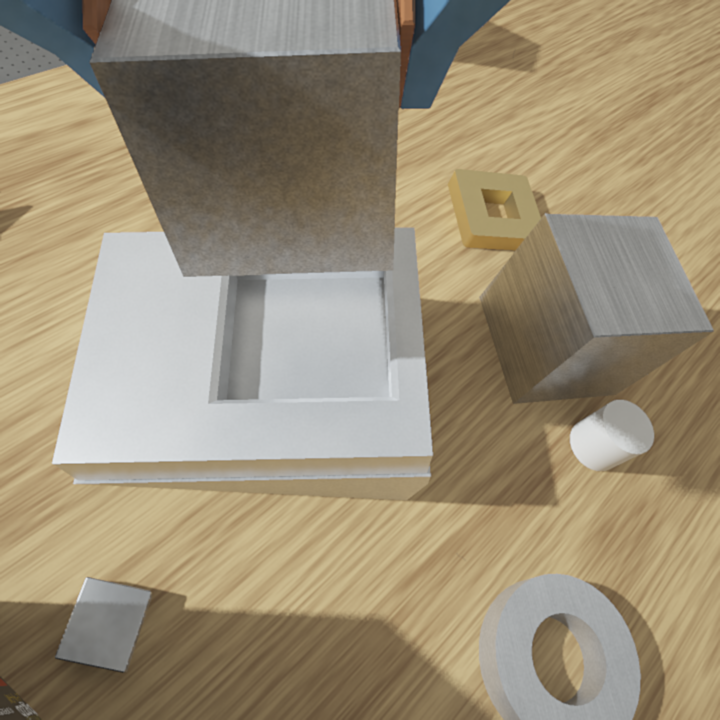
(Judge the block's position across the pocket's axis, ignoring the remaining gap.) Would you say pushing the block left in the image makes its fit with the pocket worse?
No
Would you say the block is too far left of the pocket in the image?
No
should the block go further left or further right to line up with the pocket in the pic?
further left
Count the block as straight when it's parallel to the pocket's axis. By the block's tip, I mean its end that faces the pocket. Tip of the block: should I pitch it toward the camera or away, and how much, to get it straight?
Away, 4°
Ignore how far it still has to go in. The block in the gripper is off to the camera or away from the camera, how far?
Away from the camera, 9.9 mm.
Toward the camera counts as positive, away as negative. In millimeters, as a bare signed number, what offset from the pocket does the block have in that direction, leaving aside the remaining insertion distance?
-9.9
